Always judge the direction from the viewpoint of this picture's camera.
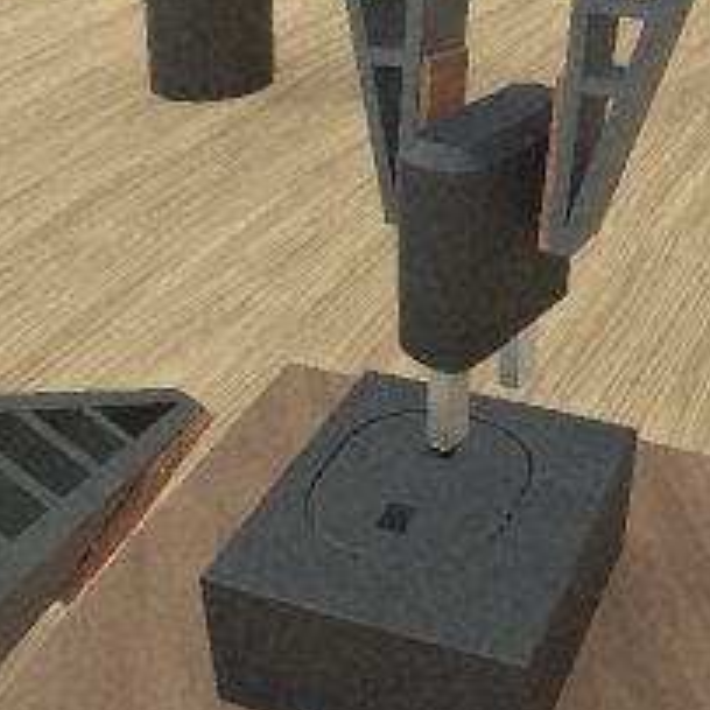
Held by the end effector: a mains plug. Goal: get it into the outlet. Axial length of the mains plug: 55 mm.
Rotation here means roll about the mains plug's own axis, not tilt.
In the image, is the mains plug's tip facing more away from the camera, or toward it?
away
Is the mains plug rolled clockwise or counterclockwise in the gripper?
clockwise
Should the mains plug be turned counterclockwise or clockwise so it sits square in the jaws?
counterclockwise
